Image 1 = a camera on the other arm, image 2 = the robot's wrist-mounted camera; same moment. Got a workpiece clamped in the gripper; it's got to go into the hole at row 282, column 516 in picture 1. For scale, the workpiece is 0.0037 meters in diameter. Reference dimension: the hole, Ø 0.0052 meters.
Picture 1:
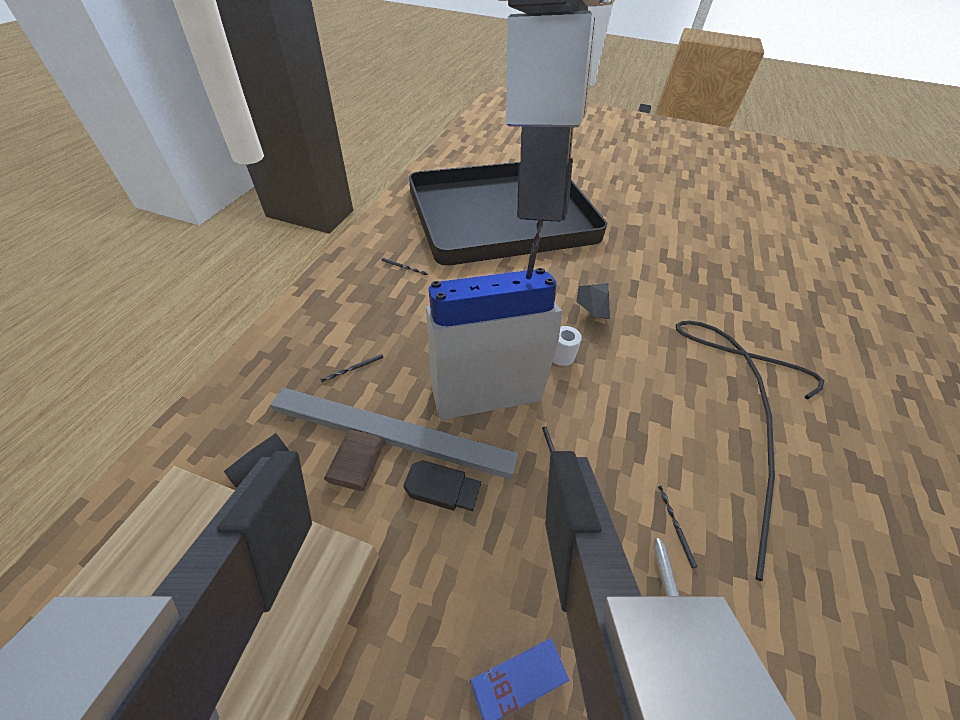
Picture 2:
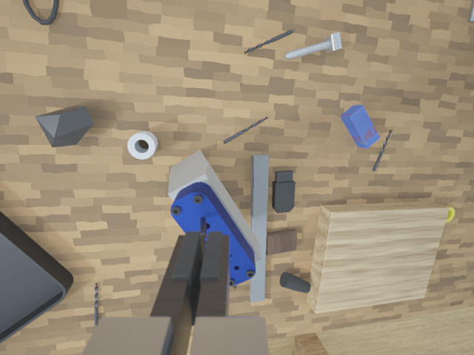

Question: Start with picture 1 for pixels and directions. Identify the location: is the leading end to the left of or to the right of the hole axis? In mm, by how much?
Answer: 7.4 mm right
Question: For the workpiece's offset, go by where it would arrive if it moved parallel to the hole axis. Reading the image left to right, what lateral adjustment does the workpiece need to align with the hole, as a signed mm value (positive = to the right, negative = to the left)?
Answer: -7.4 mm
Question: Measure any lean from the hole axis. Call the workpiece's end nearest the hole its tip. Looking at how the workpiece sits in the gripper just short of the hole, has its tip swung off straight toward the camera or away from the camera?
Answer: Its tip has swung 9° away from the camera.
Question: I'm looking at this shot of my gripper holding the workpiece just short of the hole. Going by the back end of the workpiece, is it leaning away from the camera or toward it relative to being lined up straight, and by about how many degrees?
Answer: Toward the camera, 9°
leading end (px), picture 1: (528, 278)
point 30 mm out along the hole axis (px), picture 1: (518, 234)
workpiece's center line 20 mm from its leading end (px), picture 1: (534, 249)
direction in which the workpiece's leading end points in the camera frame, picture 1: [-0.09, 0.69, 0.71]
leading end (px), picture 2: (203, 219)
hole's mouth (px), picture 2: (206, 226)
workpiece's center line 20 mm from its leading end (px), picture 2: (203, 233)
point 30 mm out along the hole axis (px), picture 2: (200, 257)
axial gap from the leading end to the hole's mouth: 3.0 mm
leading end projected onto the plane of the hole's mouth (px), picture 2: (203, 216)
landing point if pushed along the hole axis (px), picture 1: (528, 282)
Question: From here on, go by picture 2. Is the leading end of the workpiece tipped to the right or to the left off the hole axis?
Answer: left
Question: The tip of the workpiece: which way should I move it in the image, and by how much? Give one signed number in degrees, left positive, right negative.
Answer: -6°
